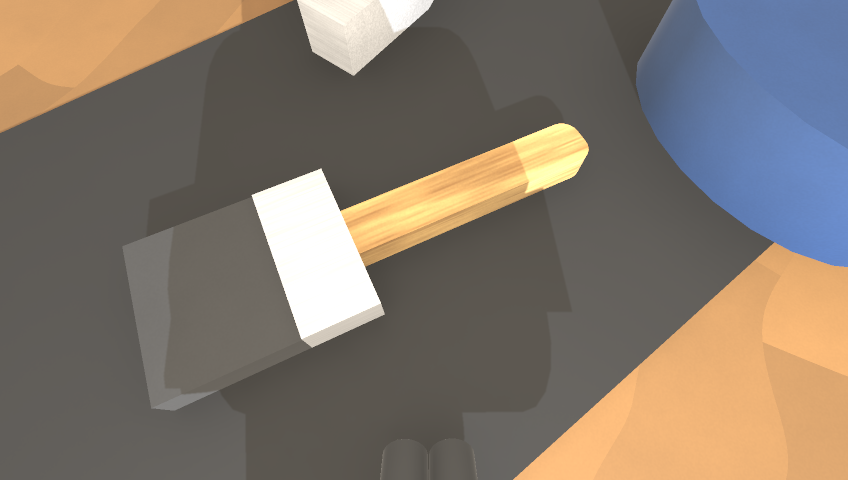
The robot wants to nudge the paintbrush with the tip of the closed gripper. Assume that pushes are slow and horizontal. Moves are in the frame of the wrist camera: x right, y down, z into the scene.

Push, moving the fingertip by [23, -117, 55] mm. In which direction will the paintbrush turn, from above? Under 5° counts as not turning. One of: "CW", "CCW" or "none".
CCW

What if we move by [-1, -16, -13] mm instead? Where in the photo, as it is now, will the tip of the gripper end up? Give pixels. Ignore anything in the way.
[425, 423]

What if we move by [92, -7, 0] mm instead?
[761, 436]

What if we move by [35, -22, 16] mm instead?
[539, 364]
